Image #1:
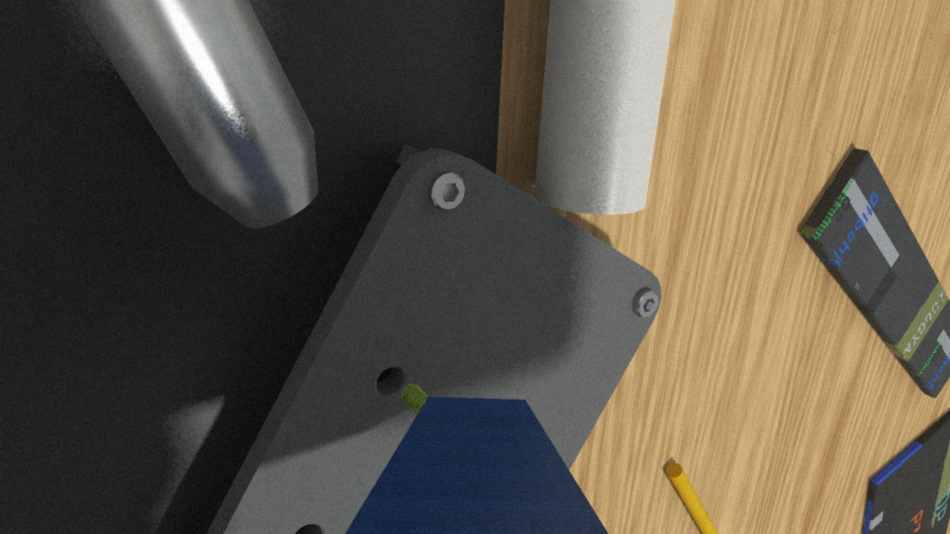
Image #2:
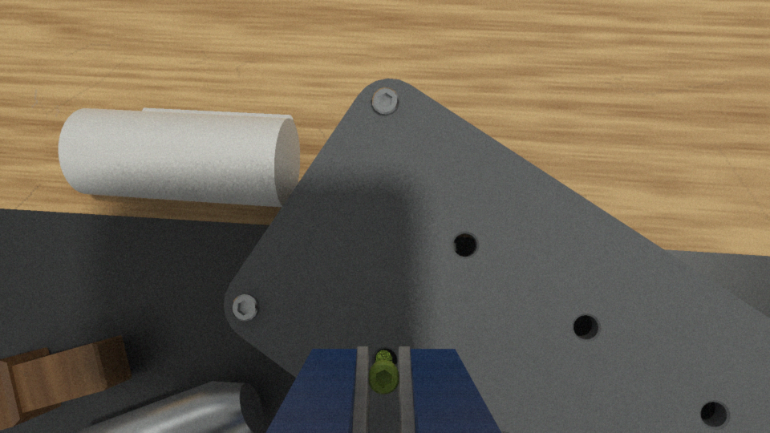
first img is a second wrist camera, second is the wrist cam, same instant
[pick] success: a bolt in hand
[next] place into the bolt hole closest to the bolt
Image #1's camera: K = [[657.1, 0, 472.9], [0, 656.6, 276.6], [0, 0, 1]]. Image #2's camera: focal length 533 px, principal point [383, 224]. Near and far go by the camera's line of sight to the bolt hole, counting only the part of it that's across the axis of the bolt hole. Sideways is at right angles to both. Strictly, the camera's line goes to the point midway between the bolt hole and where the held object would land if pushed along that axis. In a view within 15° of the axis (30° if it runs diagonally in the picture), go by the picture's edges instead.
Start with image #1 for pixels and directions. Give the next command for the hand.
Tilt the bolt's back end 7 degrees nearer to the camera, pivoting on its tip. Move the bolt 1.0 mm to the left and 0.7 mm nearer to the camera. Then push it straight in.
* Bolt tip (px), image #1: [409, 391]
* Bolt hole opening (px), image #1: [391, 382]
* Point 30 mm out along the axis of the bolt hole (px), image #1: [504, 508]
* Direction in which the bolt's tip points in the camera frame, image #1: [-0.57, -0.42, 0.71]
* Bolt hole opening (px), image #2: [385, 360]
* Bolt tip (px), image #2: [383, 357]
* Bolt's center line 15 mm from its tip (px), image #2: [383, 372]
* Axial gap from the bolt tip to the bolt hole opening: 3.6 mm
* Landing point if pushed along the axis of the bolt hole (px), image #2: [385, 354]
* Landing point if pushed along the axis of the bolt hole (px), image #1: [399, 380]

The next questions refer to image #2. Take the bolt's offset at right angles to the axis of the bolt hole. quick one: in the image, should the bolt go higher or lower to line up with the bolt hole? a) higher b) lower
b
